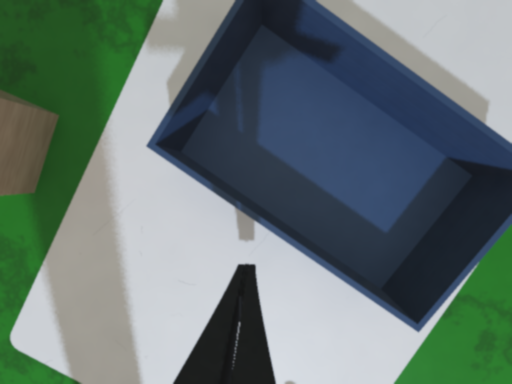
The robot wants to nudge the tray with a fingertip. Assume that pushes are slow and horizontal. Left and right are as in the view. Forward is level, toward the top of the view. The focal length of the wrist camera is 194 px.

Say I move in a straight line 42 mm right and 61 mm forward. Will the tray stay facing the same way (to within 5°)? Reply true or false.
true

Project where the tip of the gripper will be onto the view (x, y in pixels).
(306, 190)

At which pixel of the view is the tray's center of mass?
(328, 162)
